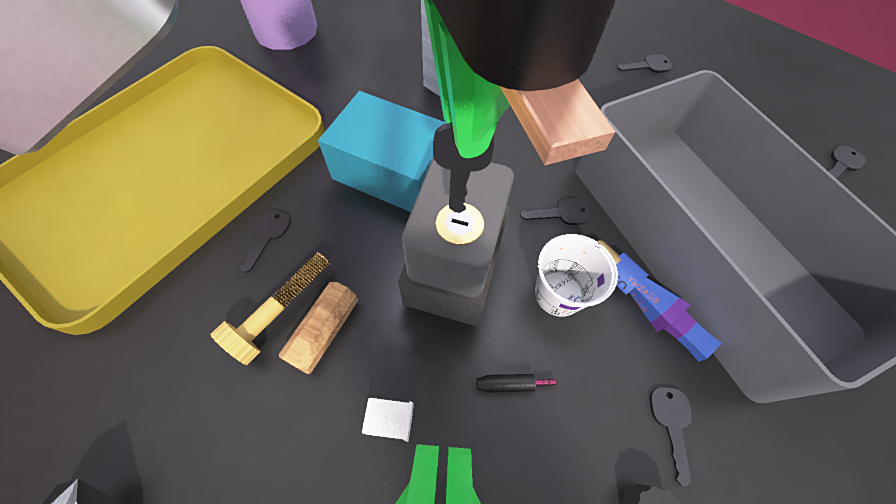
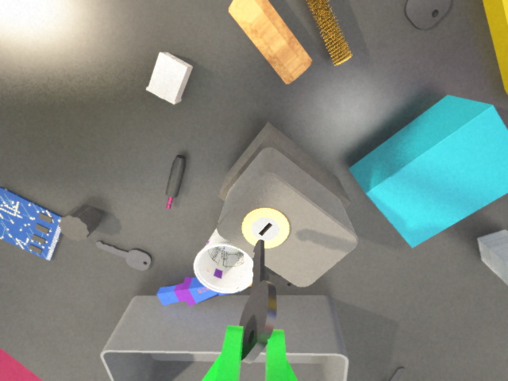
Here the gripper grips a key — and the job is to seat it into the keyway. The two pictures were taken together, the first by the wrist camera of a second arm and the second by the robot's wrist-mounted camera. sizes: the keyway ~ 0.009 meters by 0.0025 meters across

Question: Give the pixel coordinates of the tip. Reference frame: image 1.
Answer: [457, 211]
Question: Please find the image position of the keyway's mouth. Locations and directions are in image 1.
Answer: [459, 222]
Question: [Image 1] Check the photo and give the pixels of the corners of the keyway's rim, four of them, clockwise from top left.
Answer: [452, 218], [468, 222], [467, 226], [450, 222]
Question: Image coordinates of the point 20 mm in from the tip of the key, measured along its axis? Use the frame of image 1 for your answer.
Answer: [459, 184]
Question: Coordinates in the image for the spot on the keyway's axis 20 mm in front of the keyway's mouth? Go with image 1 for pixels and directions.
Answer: [462, 199]
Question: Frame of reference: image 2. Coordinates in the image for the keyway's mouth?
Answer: [265, 229]
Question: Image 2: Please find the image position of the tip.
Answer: [258, 242]
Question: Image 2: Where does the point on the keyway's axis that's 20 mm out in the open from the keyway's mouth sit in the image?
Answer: [264, 253]
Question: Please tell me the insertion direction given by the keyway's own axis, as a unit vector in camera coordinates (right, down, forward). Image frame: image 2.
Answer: [0.06, -0.43, 0.90]
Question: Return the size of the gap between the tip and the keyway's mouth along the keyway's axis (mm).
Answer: 16 mm
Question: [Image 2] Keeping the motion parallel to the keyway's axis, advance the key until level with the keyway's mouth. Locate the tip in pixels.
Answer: [260, 223]
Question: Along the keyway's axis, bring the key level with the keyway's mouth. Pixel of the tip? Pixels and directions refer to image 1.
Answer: [456, 228]
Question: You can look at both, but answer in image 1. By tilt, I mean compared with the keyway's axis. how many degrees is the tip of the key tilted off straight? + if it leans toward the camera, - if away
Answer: +1.5°
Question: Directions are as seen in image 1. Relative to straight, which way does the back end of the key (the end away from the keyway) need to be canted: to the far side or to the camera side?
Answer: Camera side
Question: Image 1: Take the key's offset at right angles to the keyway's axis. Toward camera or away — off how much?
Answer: 4 mm toward the camera.
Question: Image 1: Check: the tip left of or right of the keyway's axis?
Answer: Left
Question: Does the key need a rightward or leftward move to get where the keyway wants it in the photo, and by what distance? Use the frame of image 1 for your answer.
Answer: Rightward, 2 mm
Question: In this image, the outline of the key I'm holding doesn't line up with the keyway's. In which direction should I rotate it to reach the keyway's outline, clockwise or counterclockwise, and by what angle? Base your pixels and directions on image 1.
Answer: Clockwise, 11.2°.
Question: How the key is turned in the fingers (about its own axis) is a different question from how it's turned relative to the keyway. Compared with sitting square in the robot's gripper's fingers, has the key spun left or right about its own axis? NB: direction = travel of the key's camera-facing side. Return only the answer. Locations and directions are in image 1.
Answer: Left
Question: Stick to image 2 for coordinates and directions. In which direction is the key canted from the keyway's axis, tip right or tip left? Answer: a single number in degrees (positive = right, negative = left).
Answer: -1.5
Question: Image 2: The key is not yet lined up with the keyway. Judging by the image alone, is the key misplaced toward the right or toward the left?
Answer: Toward the left
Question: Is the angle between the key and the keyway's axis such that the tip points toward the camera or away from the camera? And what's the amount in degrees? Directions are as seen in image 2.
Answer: Toward, 0.5 degrees
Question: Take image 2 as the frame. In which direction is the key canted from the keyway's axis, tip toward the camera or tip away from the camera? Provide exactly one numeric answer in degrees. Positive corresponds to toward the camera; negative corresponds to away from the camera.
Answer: 0.5
